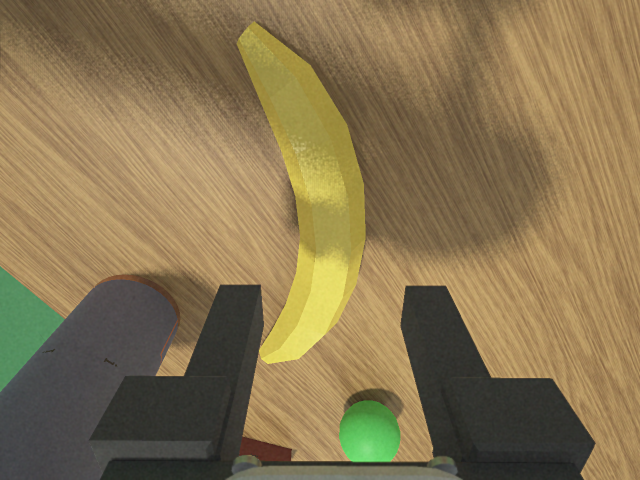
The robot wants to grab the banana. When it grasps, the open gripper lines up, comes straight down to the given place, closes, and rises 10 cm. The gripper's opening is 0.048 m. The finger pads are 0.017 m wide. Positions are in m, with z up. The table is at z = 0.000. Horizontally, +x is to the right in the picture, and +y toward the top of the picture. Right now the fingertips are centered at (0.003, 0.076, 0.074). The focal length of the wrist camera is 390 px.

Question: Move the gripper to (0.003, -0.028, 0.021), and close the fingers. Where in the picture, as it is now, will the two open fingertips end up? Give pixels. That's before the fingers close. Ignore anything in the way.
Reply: (288, 390) and (369, 390)

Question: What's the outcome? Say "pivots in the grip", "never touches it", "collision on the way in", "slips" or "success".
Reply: never touches it

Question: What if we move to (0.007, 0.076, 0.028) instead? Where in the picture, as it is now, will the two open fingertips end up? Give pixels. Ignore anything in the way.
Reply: (286, 240) and (393, 240)

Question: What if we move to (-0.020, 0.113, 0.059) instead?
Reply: (193, 186) and (336, 186)

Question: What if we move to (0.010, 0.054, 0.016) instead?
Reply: (295, 267) and (390, 268)

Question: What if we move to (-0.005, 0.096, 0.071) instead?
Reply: (237, 248) and (383, 249)

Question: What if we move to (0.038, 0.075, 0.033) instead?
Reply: (356, 247) and (465, 248)

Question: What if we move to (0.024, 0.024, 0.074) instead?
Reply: (323, 404) and (440, 405)
